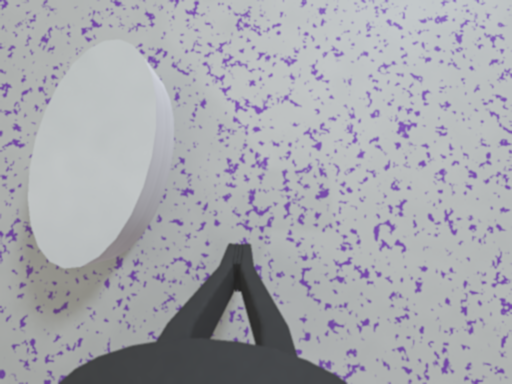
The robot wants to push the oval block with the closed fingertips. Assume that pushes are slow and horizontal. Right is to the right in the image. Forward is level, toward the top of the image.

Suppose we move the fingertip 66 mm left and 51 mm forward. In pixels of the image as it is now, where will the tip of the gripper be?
[116, 158]

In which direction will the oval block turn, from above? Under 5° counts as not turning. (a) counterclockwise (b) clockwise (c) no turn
c

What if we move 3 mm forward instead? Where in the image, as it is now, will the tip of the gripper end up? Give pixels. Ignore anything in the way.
[240, 250]

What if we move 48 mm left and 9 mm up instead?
[135, 260]

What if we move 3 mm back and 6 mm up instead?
[238, 266]
